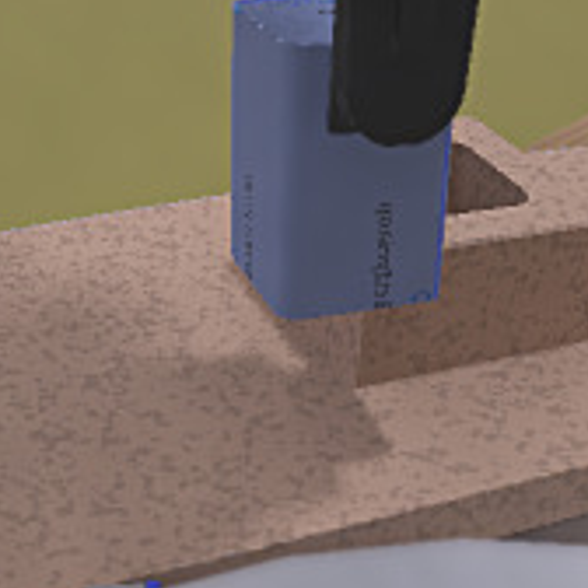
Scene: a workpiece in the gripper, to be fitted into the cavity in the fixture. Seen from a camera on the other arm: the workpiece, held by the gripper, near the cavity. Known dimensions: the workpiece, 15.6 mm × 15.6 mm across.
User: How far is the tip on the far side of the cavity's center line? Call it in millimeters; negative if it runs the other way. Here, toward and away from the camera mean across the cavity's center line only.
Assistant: -24.6
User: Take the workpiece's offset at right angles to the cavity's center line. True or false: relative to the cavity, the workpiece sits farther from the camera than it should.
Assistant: False
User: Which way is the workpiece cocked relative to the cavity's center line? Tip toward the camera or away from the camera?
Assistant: Toward
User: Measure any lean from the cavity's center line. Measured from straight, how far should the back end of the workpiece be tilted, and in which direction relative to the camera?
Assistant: 3.0°, toward the camera
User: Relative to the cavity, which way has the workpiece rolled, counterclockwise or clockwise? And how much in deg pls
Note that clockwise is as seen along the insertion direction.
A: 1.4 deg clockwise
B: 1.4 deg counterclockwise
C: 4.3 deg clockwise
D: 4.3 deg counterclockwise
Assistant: C
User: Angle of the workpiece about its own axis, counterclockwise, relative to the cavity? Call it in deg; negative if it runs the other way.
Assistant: -4.3
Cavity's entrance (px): (427, 177)
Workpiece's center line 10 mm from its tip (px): (337, 172)
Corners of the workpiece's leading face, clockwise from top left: (226, 250), (378, 230), (446, 299), (281, 323)
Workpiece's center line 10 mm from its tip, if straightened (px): (340, 175)
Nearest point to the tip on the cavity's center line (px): (427, 172)
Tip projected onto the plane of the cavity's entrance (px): (332, 280)
